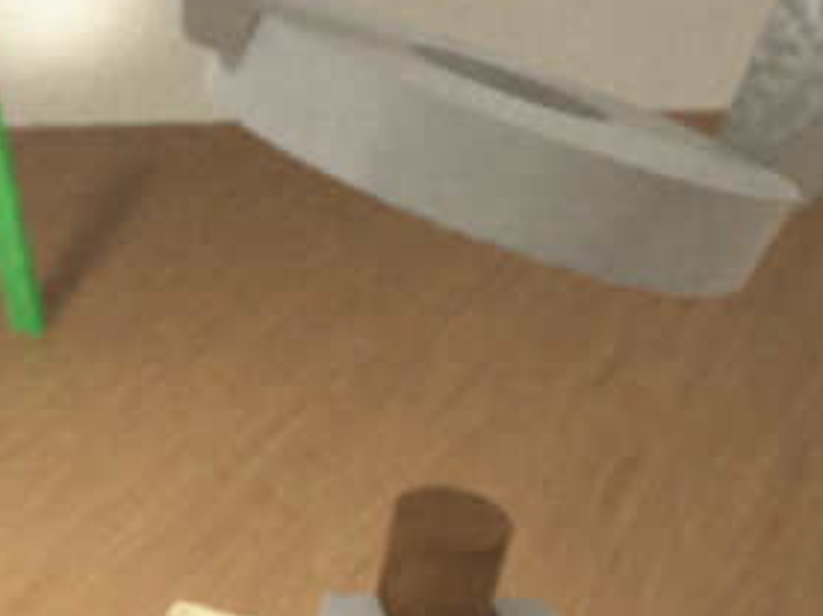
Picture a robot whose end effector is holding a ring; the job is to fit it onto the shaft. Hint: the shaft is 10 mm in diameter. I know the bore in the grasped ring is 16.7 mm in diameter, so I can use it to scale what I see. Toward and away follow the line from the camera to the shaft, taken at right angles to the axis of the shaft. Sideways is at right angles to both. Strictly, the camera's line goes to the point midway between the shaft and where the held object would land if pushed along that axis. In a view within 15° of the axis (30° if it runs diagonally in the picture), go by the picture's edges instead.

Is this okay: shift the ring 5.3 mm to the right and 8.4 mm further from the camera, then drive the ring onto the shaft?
Not yet. That move goes the wrong way. Tilt the ring's back end 14° to the left and 7° nearer to the camera, pivoting on its leading end. Move the ring 5.3 mm to the right and 8.4 mm nearer to the camera. Then slide it straight on.
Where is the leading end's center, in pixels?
(463, 169)
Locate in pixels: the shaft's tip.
(452, 517)
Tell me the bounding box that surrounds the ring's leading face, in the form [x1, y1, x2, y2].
[203, 70, 739, 298]
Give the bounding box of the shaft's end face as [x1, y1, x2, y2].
[394, 486, 512, 551]
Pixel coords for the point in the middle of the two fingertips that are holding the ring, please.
(486, 124)
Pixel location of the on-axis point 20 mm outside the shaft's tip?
(504, 306)
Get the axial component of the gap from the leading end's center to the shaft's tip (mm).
27.7 mm
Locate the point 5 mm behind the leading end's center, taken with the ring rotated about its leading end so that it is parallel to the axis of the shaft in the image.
(476, 107)
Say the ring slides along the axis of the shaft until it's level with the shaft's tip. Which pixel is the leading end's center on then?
(403, 458)
